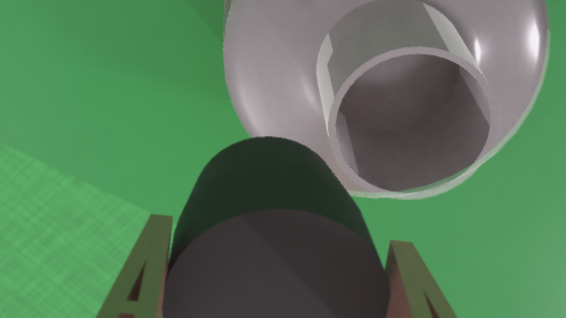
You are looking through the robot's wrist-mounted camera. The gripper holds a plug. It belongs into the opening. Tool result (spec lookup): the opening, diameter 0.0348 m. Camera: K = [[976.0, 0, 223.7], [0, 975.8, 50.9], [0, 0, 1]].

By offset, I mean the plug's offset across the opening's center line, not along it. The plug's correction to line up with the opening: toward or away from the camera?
Away
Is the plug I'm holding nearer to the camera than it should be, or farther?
It's nearer than it should be.
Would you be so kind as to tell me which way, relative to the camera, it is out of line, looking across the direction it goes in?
Toward the camera
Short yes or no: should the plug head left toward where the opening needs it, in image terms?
No
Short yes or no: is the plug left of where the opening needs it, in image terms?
Yes
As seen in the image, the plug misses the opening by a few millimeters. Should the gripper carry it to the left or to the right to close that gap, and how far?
To the right, 32.6 mm
